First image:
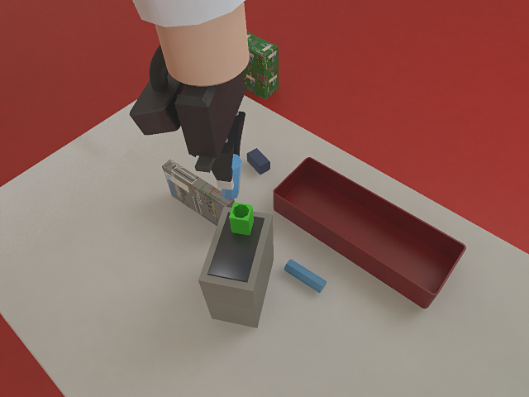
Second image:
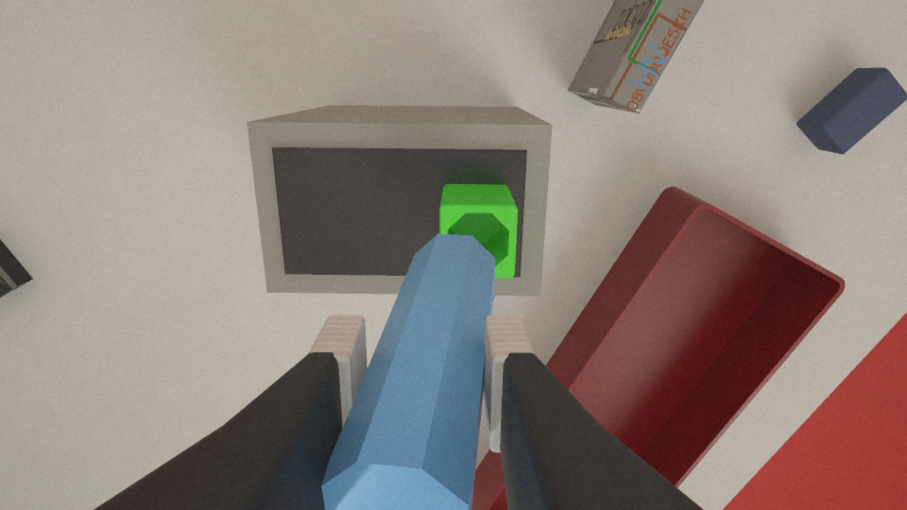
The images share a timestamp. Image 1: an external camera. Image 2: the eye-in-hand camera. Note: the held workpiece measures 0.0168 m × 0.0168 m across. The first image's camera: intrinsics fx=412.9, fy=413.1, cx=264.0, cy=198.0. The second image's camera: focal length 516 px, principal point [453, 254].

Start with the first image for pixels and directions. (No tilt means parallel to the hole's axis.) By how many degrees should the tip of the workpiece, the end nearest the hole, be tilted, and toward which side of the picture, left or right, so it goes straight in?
6° to the right

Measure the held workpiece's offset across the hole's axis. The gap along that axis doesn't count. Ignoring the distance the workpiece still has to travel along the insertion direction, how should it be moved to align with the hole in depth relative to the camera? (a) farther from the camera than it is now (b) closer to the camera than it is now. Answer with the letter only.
a

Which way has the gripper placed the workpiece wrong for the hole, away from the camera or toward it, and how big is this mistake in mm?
Toward the camera, 3.4 mm.

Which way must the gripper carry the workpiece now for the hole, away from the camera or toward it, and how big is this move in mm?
Away from the camera, 3.4 mm.

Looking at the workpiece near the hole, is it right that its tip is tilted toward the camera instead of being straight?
No

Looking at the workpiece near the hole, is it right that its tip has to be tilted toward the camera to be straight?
Yes

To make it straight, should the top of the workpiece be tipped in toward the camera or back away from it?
It should be tipped 9 degrees back away from the camera.

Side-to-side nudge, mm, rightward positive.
8.2 mm

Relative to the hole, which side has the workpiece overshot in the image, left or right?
Left
